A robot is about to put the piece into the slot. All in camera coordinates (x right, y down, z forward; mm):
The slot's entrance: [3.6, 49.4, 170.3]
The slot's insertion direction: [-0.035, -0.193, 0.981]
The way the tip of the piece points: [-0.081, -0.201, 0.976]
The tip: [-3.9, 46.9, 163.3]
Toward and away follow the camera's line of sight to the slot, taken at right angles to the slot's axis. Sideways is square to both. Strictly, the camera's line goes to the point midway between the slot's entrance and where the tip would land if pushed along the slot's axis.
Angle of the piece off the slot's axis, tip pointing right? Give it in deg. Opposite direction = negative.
-3
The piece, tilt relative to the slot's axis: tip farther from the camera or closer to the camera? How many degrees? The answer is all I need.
1 degree closer
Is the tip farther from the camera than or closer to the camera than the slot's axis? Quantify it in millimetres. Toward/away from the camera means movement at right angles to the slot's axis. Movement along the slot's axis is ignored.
4.2 mm closer
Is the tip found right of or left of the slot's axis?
left
